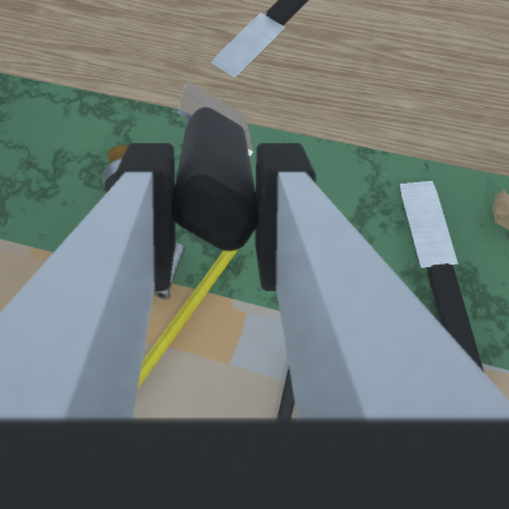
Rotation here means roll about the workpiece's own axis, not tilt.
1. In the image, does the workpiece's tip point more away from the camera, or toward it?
Away
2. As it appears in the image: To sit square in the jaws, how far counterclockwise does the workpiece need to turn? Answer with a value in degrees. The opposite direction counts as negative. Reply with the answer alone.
31
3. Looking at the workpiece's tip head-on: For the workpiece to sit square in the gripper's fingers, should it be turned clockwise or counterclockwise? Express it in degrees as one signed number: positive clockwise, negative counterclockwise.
31
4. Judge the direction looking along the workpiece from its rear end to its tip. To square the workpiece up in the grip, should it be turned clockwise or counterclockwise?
Counterclockwise
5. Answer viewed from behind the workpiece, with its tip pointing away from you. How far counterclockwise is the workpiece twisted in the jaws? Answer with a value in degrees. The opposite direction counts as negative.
-31
